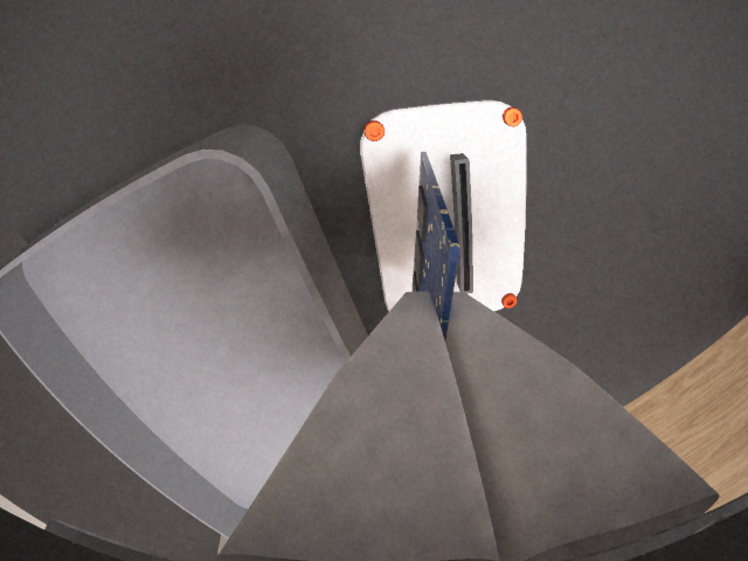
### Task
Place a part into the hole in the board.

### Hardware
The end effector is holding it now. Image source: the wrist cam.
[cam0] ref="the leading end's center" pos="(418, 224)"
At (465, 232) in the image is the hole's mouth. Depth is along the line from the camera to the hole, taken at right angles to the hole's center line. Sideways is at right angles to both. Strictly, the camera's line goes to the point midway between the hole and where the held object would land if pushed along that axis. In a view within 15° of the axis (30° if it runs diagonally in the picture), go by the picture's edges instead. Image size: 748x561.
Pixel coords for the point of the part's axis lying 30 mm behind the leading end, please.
(428, 278)
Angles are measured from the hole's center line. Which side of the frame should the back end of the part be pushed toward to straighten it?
Right
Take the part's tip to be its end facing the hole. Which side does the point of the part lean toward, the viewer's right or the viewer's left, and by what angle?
The viewer's right, 4°
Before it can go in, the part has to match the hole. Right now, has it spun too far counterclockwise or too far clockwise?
clockwise
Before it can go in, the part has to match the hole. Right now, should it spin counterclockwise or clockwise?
counterclockwise
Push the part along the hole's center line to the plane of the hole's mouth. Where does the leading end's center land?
(417, 219)
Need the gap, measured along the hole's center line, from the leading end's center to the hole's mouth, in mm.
3.6 mm
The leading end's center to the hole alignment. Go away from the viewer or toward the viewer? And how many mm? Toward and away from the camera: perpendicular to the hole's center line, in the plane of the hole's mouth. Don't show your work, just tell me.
Away, 11.6 mm
